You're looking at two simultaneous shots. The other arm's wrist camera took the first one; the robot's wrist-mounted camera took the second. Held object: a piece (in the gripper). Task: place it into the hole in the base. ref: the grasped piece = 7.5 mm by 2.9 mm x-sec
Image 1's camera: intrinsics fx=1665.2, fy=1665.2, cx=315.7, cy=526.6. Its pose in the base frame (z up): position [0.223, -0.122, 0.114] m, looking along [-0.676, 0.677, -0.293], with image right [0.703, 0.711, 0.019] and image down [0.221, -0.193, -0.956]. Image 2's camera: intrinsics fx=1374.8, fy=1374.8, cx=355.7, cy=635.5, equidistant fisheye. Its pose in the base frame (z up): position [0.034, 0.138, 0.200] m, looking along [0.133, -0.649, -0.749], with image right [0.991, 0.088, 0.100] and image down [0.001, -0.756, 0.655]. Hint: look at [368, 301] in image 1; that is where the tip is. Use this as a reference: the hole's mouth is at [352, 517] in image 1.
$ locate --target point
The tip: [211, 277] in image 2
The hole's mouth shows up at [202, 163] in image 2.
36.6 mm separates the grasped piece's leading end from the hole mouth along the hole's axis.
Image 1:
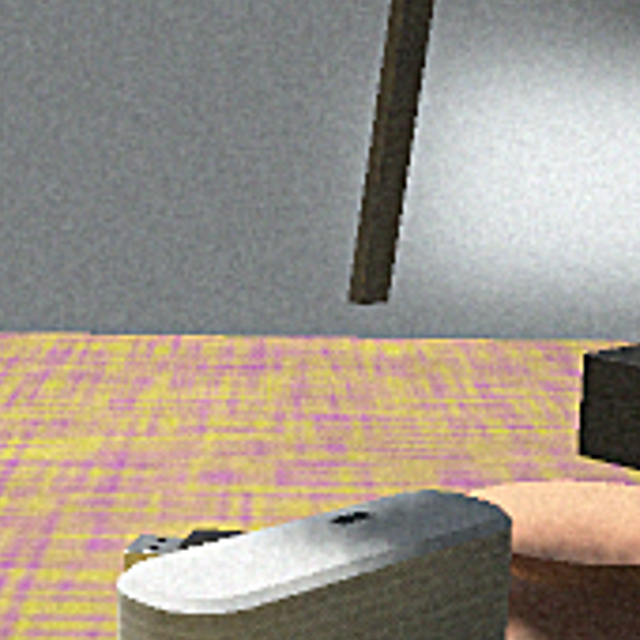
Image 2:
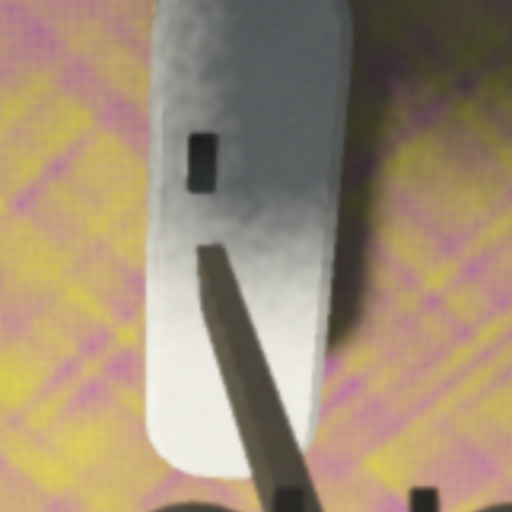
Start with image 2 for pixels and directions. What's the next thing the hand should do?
Swing the piece's tail end 7° left and 2° away from the camera, pivoting on its tip. Turn it 5° clockwise, as seen from its tail end. Move the piece 0.8 mm left and 1.4 mm away from the camera. Then push it straight in.
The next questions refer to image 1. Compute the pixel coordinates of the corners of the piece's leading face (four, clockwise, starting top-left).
[346, 301], [375, 297], [388, 302], [360, 305]
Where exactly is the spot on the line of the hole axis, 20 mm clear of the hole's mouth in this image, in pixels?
[355, 402]
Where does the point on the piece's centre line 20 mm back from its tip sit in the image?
[386, 178]
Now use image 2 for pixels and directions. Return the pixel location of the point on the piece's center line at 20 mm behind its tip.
[240, 363]
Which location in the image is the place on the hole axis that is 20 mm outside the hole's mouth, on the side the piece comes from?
[203, 225]
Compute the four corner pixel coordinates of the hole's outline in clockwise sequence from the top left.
[188, 132], [219, 132], [216, 193], [186, 193]
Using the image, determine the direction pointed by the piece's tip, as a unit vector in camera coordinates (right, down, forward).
[-0.22, -0.62, 0.76]
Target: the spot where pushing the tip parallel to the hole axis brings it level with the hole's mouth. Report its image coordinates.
[208, 152]
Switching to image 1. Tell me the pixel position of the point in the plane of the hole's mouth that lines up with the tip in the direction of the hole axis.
[361, 517]
